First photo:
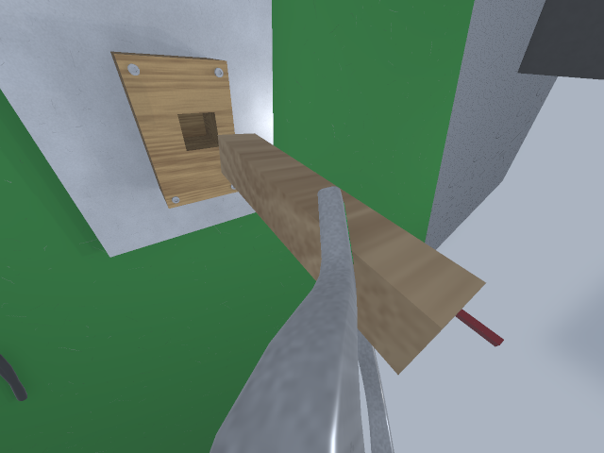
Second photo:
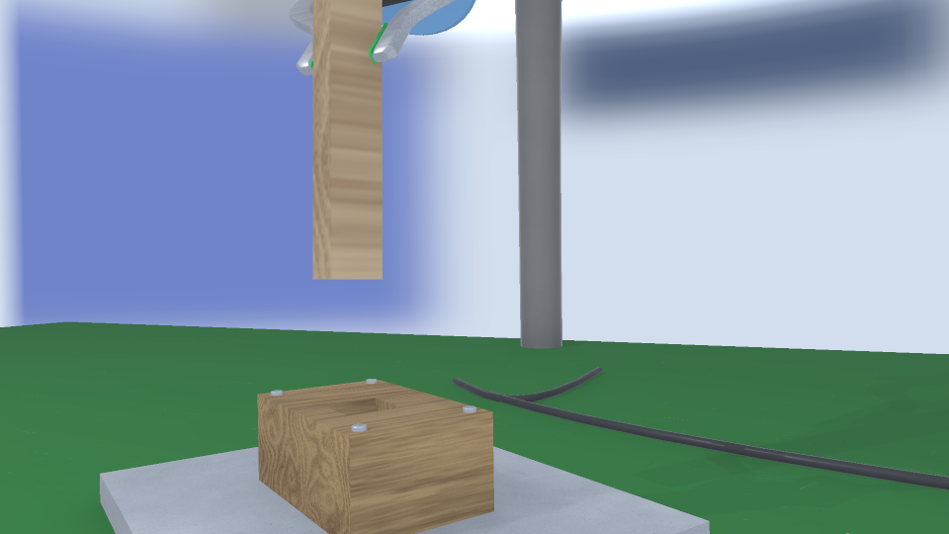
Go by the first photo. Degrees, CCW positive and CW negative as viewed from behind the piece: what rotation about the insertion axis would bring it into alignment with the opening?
3°

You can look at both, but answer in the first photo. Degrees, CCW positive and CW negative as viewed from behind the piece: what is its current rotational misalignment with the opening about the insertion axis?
-3°

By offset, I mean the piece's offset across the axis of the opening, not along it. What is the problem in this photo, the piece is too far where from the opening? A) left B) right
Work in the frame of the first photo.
B

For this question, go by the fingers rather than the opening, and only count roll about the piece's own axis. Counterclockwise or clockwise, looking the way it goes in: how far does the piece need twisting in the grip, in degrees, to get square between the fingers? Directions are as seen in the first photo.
counterclockwise, 30 degrees

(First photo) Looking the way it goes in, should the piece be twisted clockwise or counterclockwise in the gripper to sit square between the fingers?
It should be twisted counterclockwise in the gripper.
